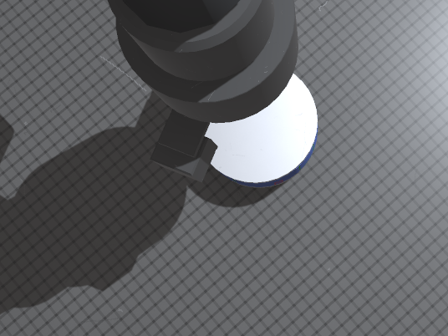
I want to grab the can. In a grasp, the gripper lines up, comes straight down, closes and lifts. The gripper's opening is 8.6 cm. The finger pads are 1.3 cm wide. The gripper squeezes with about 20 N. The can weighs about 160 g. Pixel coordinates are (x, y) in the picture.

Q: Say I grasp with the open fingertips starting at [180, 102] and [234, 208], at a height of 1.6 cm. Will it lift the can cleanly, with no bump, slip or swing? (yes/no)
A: no
